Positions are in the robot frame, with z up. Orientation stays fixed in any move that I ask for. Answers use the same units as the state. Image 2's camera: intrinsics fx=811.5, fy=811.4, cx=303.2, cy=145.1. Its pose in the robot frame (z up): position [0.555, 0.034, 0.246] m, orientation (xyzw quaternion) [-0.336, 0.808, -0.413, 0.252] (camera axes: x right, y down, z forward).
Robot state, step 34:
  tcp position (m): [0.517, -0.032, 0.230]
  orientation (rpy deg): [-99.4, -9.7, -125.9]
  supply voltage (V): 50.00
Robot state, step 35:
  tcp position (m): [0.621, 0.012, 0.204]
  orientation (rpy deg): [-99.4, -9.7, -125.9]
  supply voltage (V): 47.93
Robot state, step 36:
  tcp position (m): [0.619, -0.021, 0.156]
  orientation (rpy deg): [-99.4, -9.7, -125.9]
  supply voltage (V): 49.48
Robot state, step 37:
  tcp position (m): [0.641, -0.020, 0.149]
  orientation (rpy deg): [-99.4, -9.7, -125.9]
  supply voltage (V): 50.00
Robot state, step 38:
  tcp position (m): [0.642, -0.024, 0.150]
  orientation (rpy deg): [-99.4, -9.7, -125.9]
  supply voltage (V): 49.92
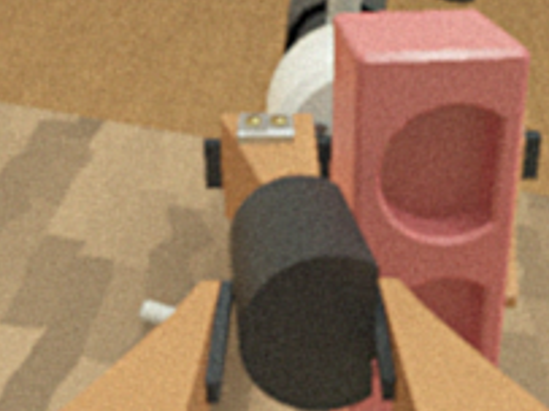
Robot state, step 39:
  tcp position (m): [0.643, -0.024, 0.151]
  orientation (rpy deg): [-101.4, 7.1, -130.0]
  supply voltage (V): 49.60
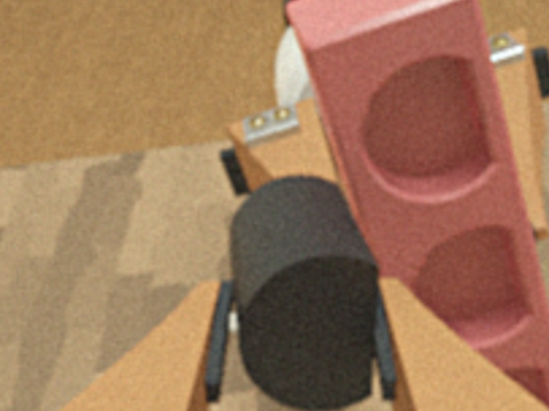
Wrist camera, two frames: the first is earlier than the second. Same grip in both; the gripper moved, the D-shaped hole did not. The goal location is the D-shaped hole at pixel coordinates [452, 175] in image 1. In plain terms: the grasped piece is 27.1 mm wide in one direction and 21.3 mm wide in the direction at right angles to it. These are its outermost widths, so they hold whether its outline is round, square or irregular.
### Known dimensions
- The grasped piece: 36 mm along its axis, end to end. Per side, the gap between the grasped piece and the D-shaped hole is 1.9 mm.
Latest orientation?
[-101.4, 7.1, -130.0]
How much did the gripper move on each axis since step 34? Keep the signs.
[0.126, 0.008, -0.079]
